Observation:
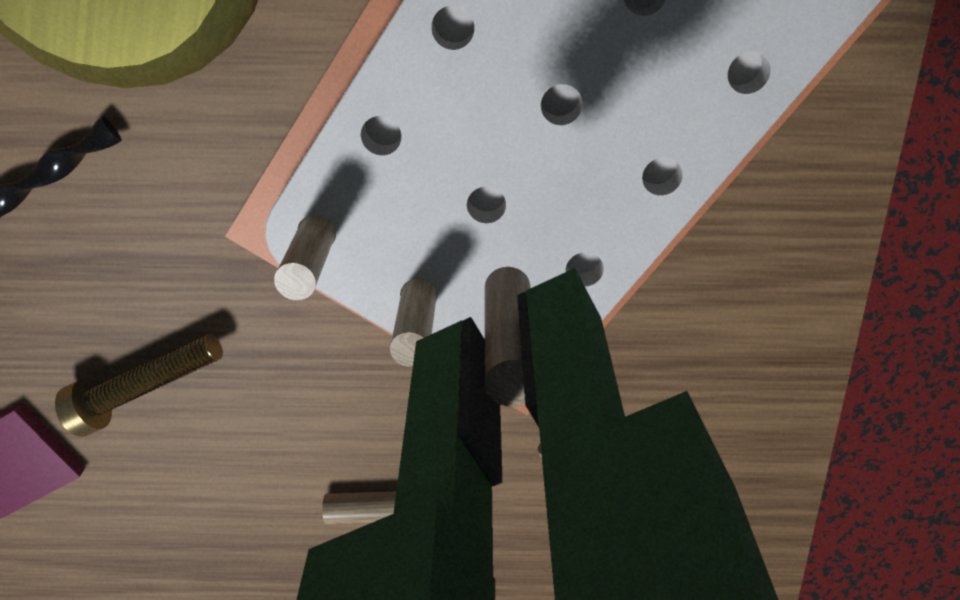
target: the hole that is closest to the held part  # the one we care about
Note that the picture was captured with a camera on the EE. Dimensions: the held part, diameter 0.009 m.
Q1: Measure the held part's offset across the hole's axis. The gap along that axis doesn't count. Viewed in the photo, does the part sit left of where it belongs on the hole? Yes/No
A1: No
